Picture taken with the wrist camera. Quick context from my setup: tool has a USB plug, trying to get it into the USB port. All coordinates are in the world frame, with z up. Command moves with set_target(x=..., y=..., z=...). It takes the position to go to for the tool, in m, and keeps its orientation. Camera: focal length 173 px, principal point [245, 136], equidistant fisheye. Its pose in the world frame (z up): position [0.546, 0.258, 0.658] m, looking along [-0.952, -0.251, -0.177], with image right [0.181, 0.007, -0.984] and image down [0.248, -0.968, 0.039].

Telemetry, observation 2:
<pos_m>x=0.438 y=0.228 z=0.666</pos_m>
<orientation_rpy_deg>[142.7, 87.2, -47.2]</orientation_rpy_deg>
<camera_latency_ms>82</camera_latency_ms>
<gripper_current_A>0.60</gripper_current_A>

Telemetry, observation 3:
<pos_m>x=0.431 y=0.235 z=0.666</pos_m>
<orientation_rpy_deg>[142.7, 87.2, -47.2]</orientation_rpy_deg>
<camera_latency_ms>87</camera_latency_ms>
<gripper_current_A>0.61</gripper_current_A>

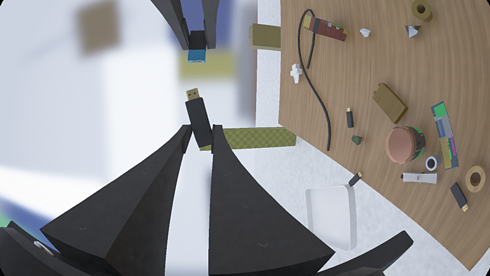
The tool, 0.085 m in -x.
set_target(x=0.346, y=0.235, z=0.666)
